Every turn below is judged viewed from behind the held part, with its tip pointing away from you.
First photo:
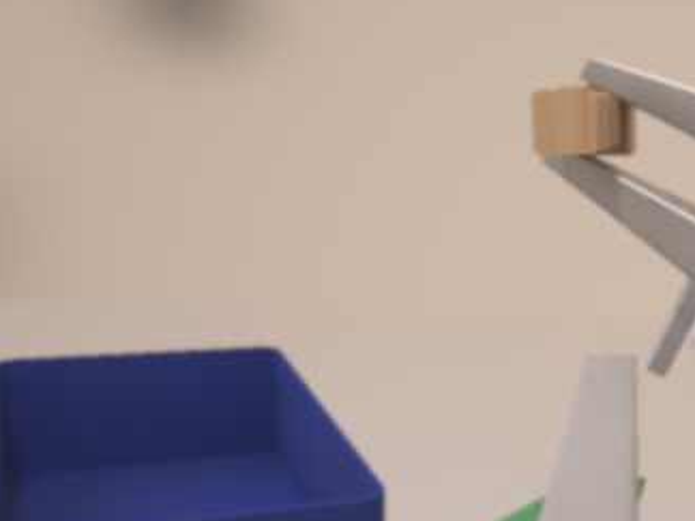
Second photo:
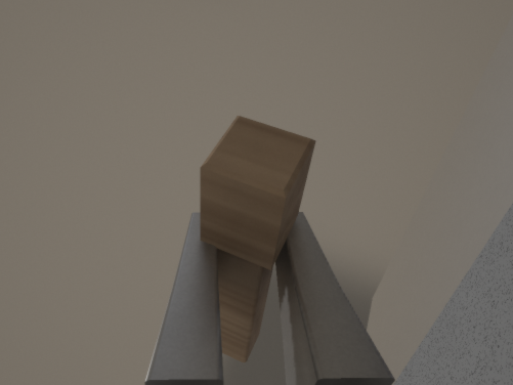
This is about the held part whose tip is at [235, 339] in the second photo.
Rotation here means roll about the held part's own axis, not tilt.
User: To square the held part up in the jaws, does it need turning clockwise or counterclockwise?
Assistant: Counterclockwise
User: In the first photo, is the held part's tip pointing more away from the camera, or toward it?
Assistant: Toward
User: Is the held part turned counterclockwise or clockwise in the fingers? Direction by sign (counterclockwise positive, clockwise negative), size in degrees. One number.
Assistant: -27
